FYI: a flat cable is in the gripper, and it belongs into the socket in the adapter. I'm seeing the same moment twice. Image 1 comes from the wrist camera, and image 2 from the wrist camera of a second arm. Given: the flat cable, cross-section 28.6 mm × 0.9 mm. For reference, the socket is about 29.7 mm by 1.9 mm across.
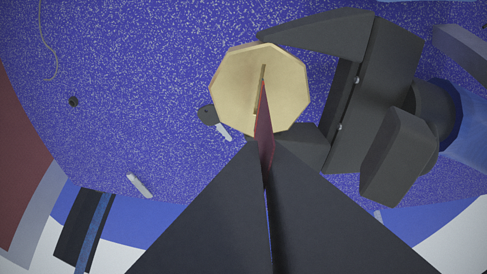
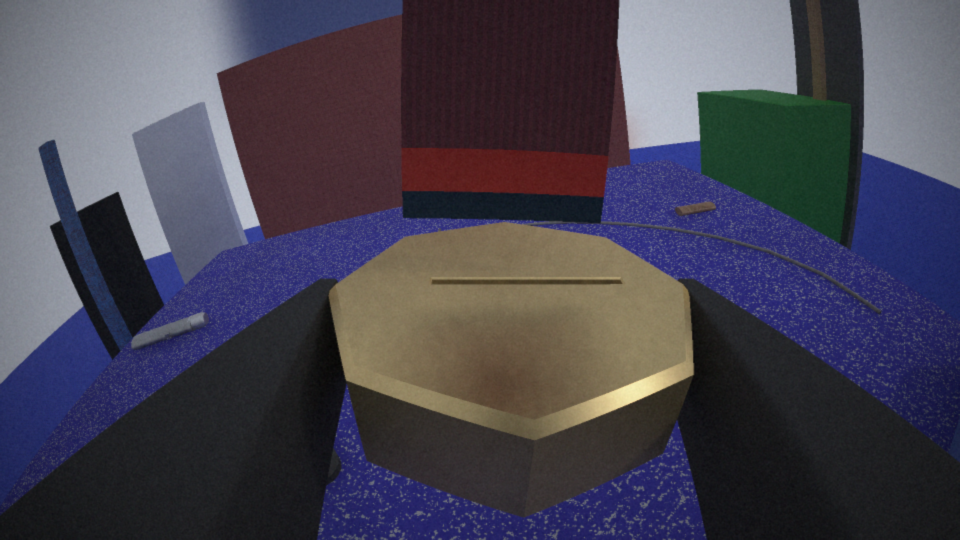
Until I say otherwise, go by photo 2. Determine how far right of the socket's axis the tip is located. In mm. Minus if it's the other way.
-4.1
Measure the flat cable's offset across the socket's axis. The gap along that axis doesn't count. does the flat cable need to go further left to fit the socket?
no
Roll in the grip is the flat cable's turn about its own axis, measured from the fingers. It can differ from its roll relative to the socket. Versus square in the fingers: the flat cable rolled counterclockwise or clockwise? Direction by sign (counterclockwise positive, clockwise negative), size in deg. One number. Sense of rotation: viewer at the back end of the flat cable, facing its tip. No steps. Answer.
-8
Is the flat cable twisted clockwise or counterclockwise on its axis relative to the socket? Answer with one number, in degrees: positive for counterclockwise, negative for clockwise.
1
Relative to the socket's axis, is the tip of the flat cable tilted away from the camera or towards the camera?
Towards
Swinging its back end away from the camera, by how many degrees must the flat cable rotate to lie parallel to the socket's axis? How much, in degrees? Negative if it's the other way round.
-2
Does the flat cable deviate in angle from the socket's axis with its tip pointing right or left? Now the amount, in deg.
2 degrees left
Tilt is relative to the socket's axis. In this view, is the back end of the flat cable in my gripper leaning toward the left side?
No
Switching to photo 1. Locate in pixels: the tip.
(258, 105)
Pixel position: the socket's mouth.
(259, 90)
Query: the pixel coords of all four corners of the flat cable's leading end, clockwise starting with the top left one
(261, 78), (263, 79), (255, 129), (253, 129)
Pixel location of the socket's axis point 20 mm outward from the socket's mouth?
(261, 106)
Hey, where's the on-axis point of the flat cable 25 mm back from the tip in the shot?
(260, 130)
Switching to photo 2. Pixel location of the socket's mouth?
(529, 280)
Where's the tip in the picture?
(503, 218)
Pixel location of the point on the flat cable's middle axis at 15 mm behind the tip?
(508, 113)
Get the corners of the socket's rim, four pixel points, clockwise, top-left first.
(432, 277), (620, 277), (623, 283), (430, 283)
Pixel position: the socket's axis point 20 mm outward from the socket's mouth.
(535, 149)
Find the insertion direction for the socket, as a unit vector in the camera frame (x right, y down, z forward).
[0.00, 0.89, 0.45]
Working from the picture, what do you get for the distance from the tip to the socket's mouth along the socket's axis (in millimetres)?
9.8
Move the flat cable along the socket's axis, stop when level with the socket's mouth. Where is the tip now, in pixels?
(502, 279)
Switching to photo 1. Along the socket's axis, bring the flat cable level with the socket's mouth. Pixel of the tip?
(257, 97)
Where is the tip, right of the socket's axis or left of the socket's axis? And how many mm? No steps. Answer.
1.5 mm left
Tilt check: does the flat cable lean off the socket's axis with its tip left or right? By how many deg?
1 degree right
